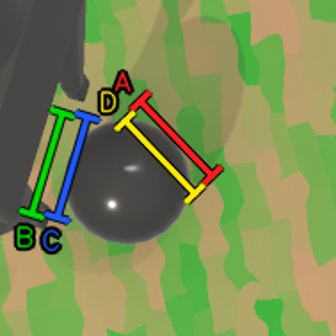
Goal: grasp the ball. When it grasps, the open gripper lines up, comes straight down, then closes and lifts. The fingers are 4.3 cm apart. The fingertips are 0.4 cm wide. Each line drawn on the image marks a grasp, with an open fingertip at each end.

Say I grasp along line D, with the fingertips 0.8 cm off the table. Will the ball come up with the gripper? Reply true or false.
false
